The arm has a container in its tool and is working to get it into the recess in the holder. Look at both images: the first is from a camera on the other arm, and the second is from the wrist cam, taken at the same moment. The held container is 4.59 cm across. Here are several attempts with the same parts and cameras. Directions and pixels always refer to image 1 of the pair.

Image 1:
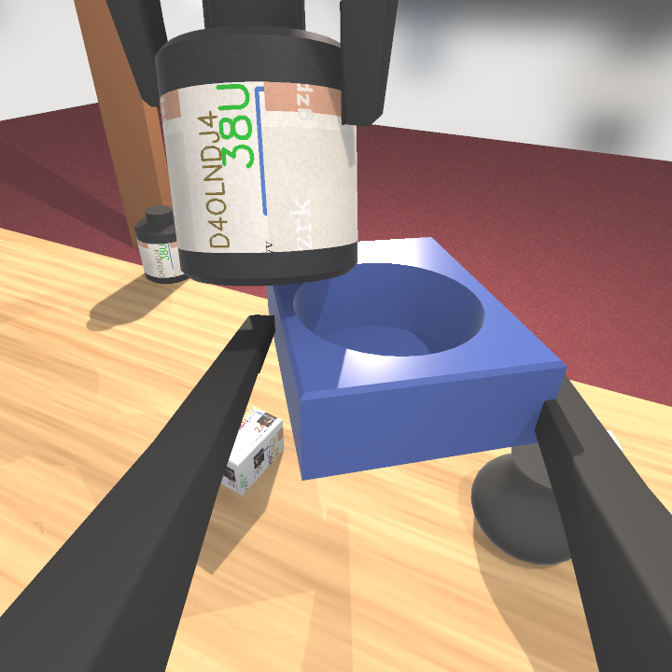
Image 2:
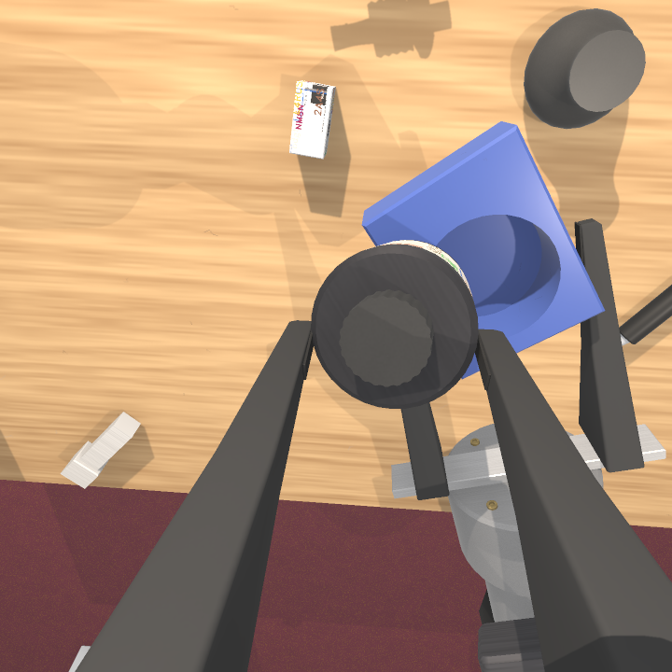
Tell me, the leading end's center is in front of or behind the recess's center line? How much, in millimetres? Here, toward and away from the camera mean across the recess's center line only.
Behind, 5.1 mm
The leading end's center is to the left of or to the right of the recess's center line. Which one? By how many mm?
Left, 30.9 mm
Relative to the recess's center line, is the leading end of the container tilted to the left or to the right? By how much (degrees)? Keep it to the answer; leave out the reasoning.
Right, 3°
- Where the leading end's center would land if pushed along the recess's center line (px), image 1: [272, 290]

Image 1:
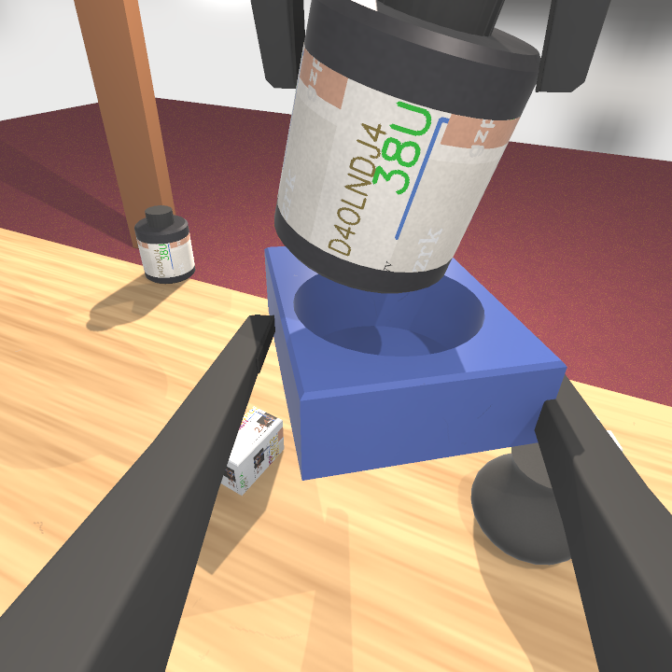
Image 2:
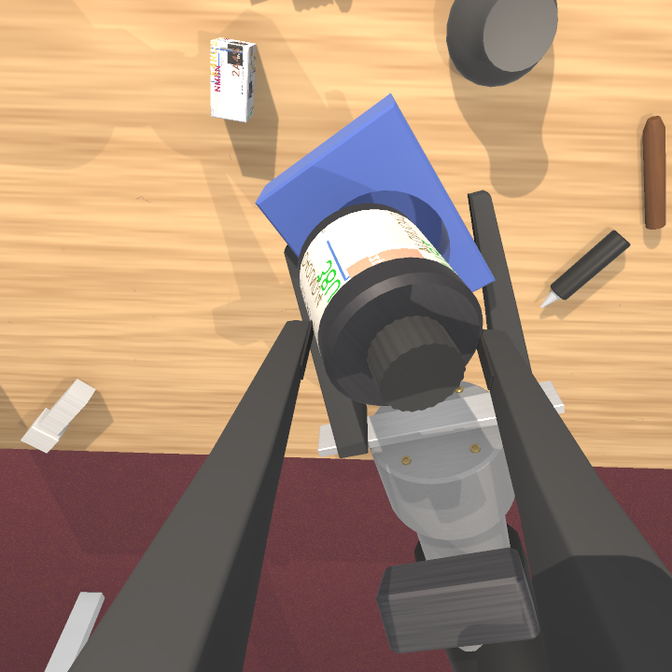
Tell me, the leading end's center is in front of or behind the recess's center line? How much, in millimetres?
Behind, 5.5 mm
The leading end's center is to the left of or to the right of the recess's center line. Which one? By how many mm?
Left, 8.1 mm
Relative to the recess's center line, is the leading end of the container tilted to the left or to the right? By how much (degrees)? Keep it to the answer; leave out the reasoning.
Left, 13°
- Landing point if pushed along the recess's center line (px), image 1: [358, 290]

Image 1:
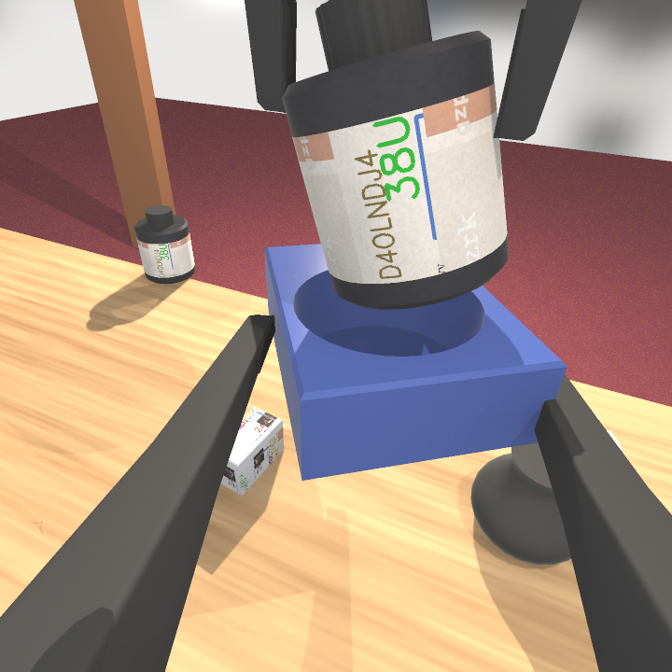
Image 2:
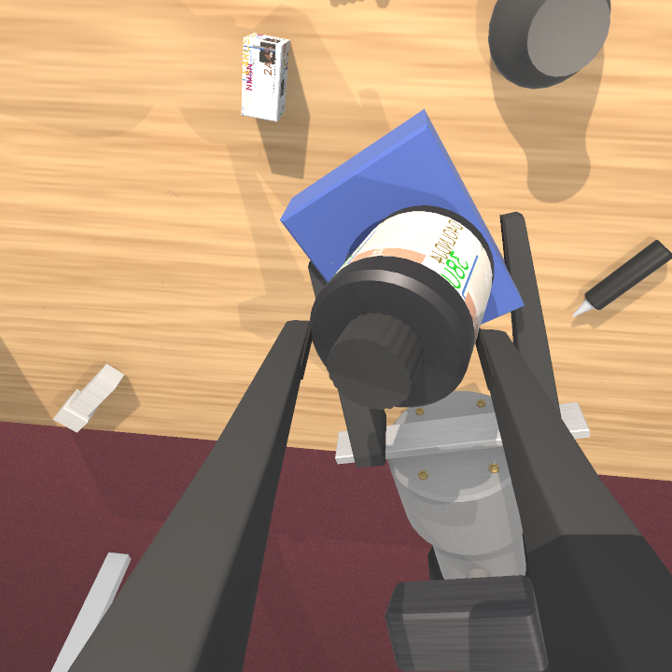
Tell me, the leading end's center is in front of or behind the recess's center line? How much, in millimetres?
Behind, 6.3 mm
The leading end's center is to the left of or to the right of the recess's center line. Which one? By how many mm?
Right, 7.1 mm
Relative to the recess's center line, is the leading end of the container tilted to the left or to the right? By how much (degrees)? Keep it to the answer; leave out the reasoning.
Right, 16°
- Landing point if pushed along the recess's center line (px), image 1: [415, 293]

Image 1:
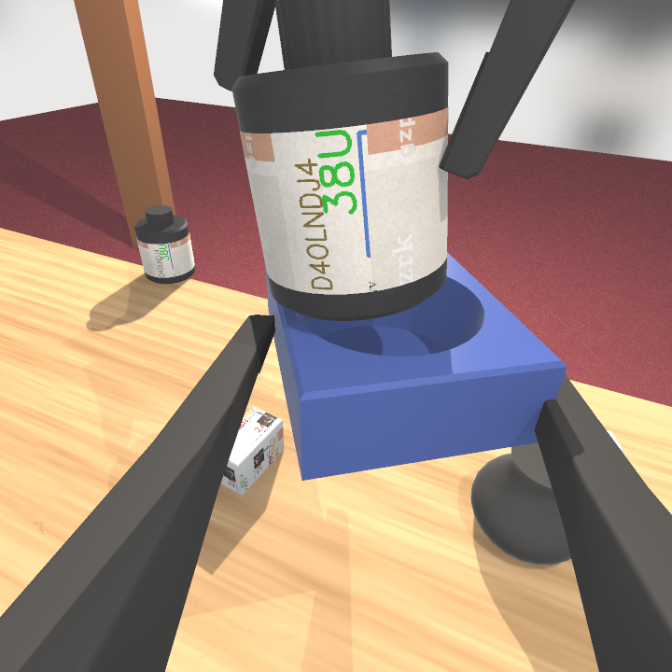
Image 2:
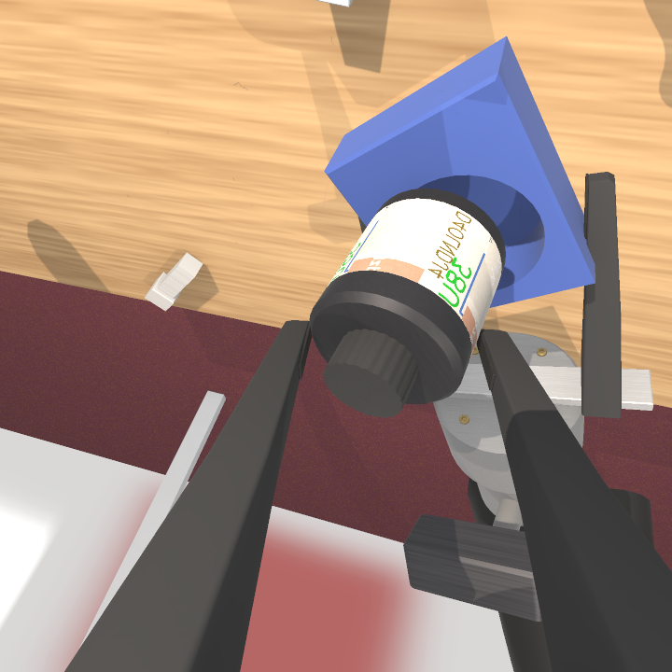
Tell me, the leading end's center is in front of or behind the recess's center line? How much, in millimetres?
Behind, 2.0 mm
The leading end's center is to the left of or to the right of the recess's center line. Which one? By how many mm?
Left, 8.2 mm
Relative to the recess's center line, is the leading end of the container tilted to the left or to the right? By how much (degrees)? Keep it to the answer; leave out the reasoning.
Right, 8°
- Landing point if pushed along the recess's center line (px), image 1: [357, 296]
